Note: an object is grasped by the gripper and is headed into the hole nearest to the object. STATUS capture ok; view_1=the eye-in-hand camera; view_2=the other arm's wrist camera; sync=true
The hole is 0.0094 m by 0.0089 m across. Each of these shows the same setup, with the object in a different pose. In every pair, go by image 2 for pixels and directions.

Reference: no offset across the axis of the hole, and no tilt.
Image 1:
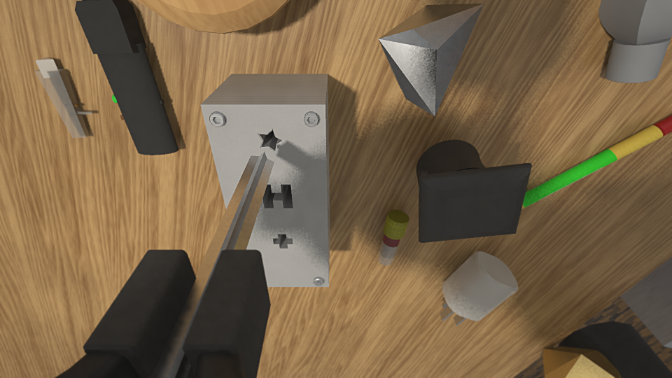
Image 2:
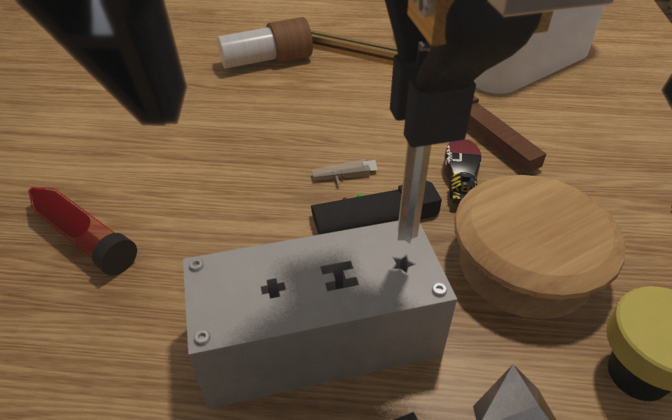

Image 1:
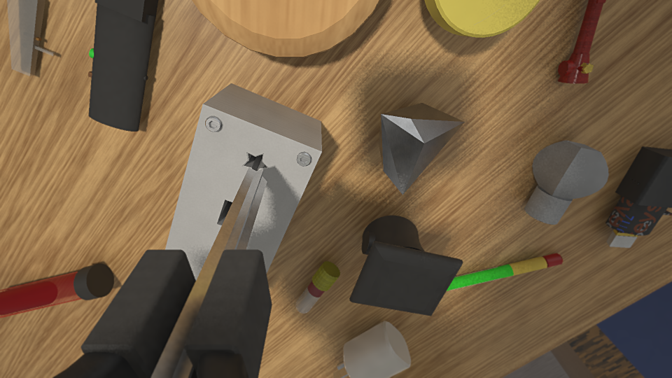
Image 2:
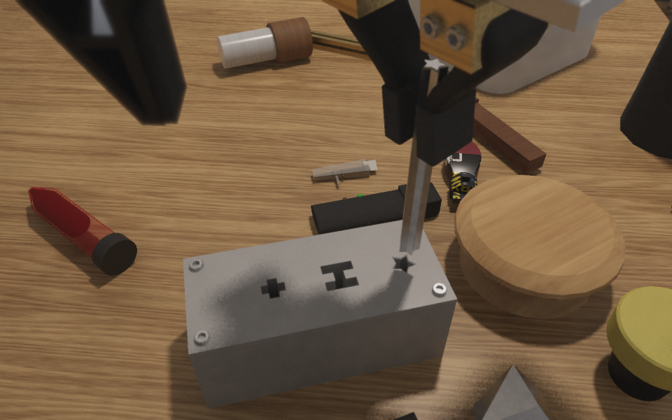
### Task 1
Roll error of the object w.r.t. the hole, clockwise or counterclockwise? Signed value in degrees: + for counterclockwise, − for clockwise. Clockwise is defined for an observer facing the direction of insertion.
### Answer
-3
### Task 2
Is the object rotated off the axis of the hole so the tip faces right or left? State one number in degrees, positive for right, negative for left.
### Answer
0
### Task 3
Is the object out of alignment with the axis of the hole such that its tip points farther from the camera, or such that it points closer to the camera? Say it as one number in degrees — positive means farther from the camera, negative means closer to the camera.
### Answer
0
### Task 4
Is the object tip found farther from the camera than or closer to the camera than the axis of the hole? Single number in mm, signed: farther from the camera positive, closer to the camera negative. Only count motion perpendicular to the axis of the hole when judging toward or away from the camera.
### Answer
-1.7
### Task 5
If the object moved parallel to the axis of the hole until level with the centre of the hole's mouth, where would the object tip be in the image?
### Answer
[405, 266]
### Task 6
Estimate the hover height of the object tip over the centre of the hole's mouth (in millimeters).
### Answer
11.5 mm
